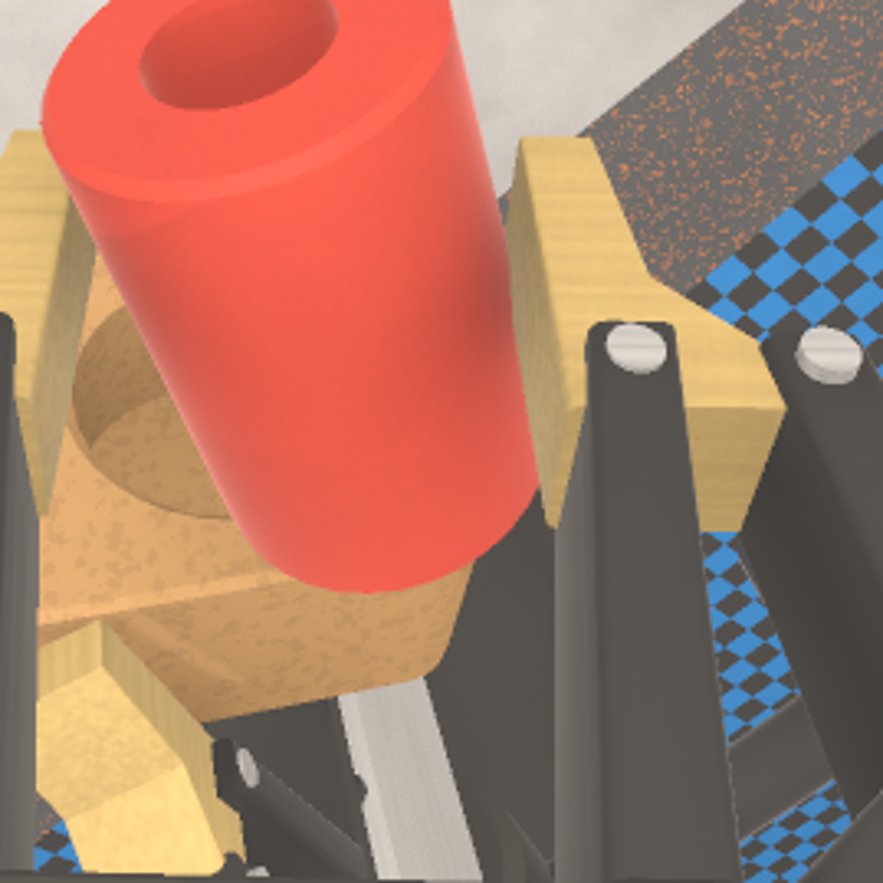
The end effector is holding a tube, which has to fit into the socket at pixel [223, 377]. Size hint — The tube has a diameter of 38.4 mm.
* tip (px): [381, 440]
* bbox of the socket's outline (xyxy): [72, 269, 372, 506]
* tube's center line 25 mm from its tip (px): [328, 295]
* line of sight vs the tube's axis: 39°
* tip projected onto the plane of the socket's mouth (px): [362, 526]
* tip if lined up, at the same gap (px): [232, 290]
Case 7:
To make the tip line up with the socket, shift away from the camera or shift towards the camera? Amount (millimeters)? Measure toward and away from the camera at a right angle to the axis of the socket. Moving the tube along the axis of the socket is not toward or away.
19.7 mm away
